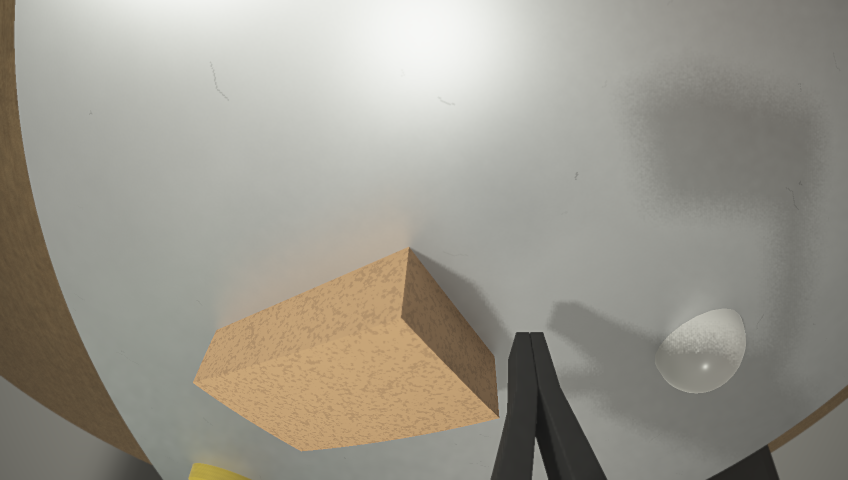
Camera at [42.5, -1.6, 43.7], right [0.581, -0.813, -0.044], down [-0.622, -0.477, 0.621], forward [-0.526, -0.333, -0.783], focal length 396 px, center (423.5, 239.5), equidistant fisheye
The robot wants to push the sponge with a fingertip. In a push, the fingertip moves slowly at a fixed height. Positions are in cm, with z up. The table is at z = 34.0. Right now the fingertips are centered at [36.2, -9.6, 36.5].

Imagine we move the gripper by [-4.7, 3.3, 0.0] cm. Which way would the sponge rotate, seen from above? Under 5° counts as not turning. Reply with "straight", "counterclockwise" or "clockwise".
counterclockwise

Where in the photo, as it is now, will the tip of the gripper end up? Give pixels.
[356, 374]

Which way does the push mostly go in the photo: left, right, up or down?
left

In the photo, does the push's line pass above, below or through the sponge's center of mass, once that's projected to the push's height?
Above it
